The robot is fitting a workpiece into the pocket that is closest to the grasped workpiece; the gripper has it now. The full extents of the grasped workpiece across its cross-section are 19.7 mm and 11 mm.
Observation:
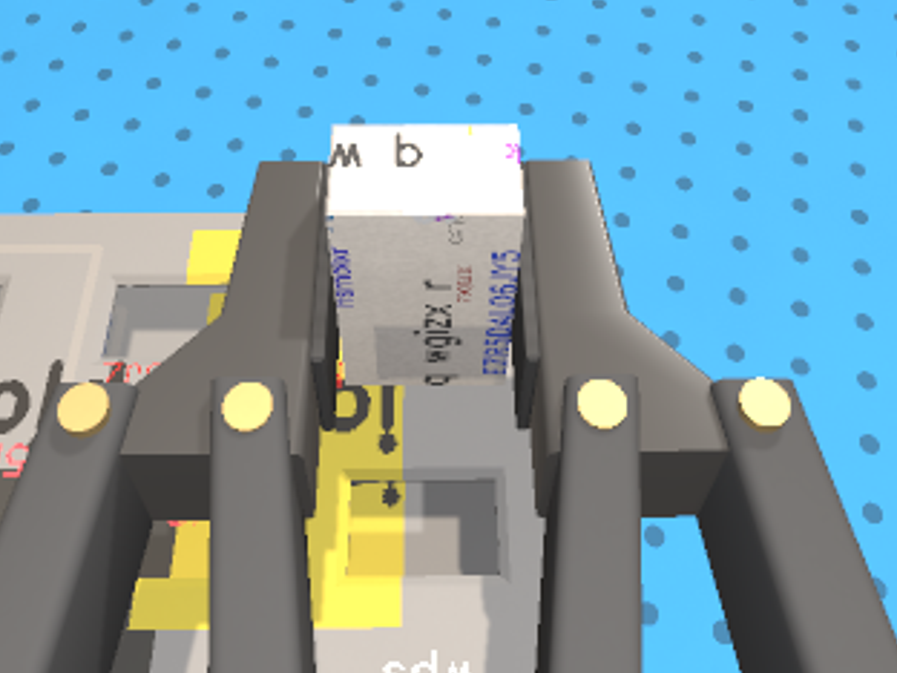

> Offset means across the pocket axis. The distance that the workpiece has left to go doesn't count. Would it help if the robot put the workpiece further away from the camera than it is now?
No
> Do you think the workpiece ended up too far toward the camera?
No
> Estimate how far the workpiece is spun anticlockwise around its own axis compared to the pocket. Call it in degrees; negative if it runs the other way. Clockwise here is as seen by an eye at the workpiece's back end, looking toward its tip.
0
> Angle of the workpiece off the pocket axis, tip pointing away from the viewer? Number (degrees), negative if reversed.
0
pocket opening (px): [423, 524]
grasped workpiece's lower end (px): [425, 344]
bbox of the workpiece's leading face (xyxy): [345, 304, 504, 387]
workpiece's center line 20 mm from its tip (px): [425, 263]
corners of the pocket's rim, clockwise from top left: [350, 478], [495, 477], [499, 573], [346, 574]
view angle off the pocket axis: 18 degrees
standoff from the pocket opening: 42 mm
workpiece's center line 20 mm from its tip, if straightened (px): [425, 263]
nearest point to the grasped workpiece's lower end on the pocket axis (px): [422, 404]
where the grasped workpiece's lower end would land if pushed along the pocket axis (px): [425, 471]
